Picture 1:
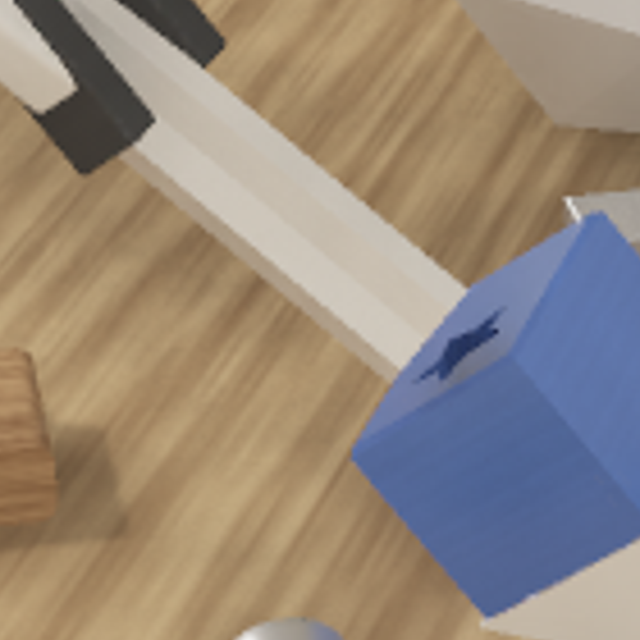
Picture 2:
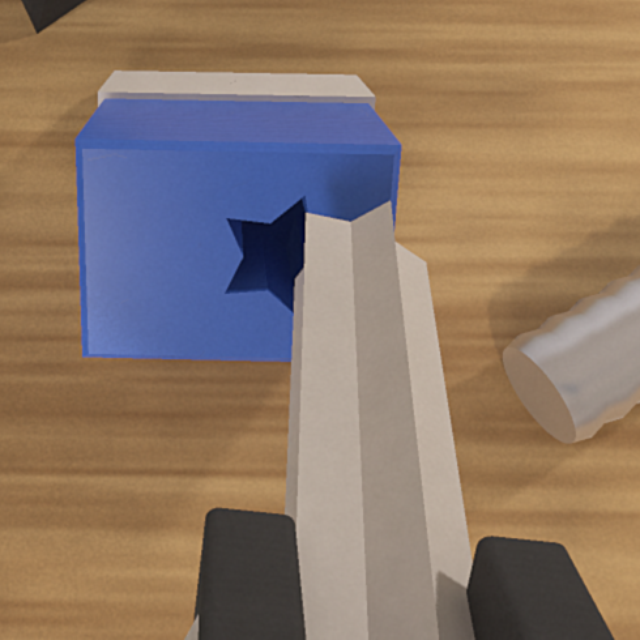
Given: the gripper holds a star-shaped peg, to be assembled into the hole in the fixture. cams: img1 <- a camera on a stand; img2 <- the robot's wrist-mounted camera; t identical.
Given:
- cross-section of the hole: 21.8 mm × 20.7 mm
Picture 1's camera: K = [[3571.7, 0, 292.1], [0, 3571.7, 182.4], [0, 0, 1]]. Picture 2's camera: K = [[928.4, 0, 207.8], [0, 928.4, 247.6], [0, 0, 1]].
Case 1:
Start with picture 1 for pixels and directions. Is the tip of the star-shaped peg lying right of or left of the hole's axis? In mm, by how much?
left, 3.3 mm
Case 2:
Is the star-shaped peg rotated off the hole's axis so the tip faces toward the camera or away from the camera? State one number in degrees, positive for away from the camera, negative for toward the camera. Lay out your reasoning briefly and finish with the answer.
If it were straight, the star-shaped peg would be seen about 77° from end-on
It's seen about 90° from end-on
Its tail end leans 90 - 77 = 13° away from the camera, so its tip points toward the camera
Final answer: -13
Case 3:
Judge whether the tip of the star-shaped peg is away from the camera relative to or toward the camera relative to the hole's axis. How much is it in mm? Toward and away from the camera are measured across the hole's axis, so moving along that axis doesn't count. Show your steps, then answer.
Picture 1: tip at (428, 338), hole at (462, 348)
Picture 2: tip at (356, 253), hole at (280, 257)
Let g be the gap along the axis, d the offset away from picture 1's camera, and s the offset to the right in picture 1
s ≈ -3.3 mm
In picture 1 it looks 5.0 mm out along the axis: 0.97 g + 0.23 d = 5.0
In picture 2 it looks 11.9 mm across the axis (right is positive): -0.92 d - 0.39 s = 11.9
Solving: g = 7.9 mm, d = -11.5 mm
Final answer: toward, 11.5 mm
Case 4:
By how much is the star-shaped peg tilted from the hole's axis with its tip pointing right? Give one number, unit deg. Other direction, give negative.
10
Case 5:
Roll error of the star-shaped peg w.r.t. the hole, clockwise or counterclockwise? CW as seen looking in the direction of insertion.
clockwise
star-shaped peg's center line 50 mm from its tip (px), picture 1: (203, 149)
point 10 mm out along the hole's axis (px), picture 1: (425, 304)
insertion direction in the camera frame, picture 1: [0.63, 0.76, 0.16]
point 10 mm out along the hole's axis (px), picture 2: (284, 279)
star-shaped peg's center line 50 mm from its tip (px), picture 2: (368, 504)
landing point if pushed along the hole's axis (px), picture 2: (350, 238)
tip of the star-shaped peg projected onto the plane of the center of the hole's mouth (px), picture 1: (456, 372)
